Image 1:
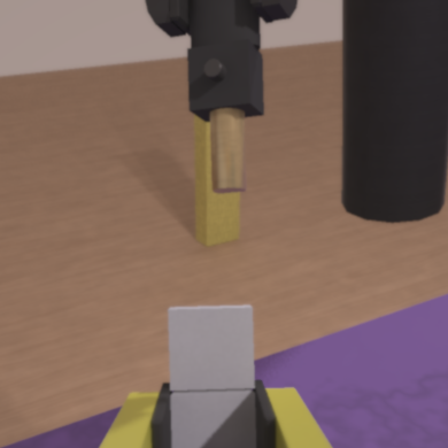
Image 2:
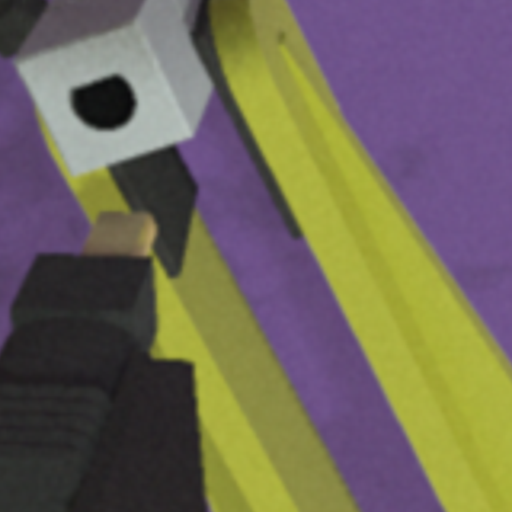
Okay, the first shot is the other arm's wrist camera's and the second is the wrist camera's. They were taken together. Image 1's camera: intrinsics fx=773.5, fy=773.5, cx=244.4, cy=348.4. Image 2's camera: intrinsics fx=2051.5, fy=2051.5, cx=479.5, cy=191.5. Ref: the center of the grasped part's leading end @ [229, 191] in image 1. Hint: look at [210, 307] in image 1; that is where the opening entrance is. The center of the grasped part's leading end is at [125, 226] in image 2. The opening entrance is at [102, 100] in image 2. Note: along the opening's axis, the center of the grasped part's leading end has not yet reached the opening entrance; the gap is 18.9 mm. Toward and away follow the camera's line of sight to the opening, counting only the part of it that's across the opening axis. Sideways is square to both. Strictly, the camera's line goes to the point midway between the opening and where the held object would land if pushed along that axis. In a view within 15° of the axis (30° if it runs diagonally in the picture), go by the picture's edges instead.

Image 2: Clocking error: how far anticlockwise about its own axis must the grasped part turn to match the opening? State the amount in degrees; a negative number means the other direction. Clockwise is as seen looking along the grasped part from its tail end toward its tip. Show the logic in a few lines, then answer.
Across its tip, its midline runs from [96, 225] to [155, 227]
Matched to the opening, that would run from [98, 235] to [153, 217]
So it's rolled about 21° clockwise
So: 21
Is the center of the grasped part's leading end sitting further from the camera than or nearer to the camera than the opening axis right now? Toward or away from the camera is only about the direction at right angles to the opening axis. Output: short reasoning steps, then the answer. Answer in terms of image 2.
Image 2: tip at [125, 226], opening at [102, 100]
Image 1: tip at [229, 191], opening at [210, 307]
Let g be the gap along the axis, d the offset away from image 2's camera, and s the offset to the right in image 2
s ≈ 7.2 mm
In image 2 it looks 9.8 mm out along the axis: 0.45 g + 0.89 d - 0.03 s = 9.8
In image 1 it looks 19.1 mm out along the axis: 1.0 g + 0.02 d + 0.02 s = 19.1
Solving: g = 18.9 mm, d = 1.7 mm
So: Further
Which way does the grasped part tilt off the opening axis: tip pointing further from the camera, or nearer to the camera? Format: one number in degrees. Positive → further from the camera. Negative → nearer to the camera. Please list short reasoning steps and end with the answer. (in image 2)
Tip at [125, 226]
30 mm back along its center line: [54, 393]
If it were straight, that would be at [54, 393]
The difference has a component of 0.0 px further from the camera
At about 10.22 px/mm, that's 0.0 / 10.22 = 0.0 mm
Its tail end leans asin(0.0 / 30) = 0° that way
So: 0
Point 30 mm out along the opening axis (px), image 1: [205, 133]
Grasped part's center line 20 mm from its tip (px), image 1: [225, 68]
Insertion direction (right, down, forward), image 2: [0.04, -0.44, 0.90]
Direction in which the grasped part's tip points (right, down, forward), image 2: [0.04, -0.44, 0.90]
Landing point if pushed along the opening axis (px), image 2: [161, 143]
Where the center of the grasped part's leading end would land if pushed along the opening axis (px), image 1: [232, 305]
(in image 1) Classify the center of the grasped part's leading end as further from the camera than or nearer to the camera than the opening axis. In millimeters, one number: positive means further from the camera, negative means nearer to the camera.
-6.4
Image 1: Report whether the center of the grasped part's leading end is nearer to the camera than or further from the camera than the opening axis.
Nearer
